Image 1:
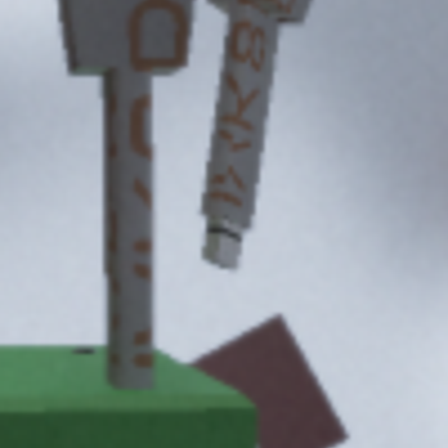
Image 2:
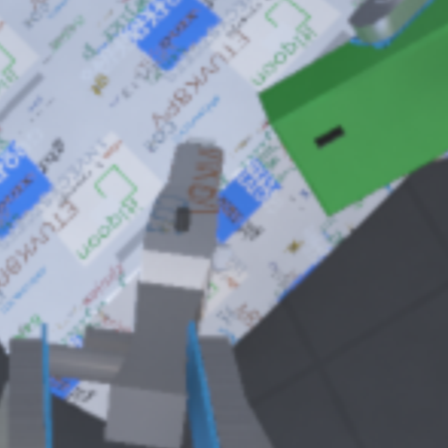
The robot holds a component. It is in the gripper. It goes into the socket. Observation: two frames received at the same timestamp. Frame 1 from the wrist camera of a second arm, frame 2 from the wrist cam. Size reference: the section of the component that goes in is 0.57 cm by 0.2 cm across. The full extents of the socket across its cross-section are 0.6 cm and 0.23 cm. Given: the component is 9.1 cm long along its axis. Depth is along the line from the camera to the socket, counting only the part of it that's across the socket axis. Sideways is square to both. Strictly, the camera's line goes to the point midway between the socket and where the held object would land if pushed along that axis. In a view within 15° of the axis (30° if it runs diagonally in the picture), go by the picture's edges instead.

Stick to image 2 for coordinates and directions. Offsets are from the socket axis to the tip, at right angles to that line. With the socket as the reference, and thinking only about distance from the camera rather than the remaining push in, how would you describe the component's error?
Closer to the camera than the target
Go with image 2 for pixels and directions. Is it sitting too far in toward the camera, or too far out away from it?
Too far in toward the camera
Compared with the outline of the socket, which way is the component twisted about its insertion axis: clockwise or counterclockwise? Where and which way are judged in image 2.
It's twisted clockwise.
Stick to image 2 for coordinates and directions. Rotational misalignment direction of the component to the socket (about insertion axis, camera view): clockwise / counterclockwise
clockwise
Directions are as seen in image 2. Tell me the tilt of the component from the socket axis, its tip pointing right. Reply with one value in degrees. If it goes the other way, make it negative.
9
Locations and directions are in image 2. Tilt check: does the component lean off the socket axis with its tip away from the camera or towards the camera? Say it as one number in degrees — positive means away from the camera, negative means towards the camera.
9
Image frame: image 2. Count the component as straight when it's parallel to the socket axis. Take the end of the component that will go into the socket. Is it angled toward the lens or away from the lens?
Away from the lens
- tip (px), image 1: (219, 265)
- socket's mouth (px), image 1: (84, 350)
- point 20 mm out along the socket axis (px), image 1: (82, 152)
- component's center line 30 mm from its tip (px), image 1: (255, 13)
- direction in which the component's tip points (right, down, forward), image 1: [-0.16, 0.99, 0.01]
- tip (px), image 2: (201, 142)
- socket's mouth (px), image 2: (329, 137)
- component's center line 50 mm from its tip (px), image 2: (177, 265)
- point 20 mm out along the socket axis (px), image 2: (352, 185)
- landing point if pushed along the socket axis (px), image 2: (196, 124)
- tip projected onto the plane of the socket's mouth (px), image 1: (219, 335)
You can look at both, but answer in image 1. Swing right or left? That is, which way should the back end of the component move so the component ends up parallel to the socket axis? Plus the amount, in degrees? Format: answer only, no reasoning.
left, 9 deg
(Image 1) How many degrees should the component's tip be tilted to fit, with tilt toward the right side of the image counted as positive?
9°
